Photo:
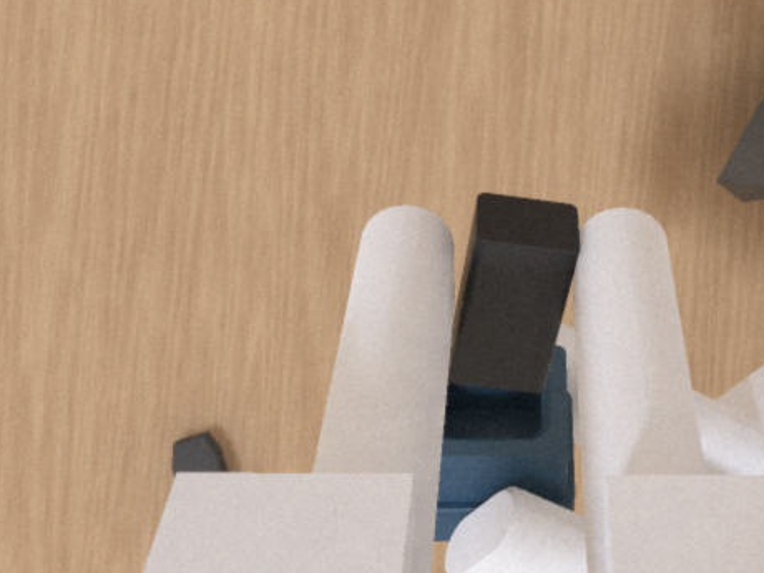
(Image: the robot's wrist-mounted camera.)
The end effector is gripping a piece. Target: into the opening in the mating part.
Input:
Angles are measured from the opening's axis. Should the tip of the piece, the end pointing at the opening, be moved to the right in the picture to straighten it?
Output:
Yes
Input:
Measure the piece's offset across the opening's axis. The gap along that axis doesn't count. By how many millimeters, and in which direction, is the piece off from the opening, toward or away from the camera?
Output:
7.7 mm toward the camera
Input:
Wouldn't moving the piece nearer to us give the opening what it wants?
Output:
No
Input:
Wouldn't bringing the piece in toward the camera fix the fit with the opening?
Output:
No
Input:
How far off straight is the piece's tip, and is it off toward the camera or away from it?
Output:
8°, toward the camera
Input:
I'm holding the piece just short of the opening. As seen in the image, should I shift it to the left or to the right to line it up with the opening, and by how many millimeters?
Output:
To the left, 1.0 mm
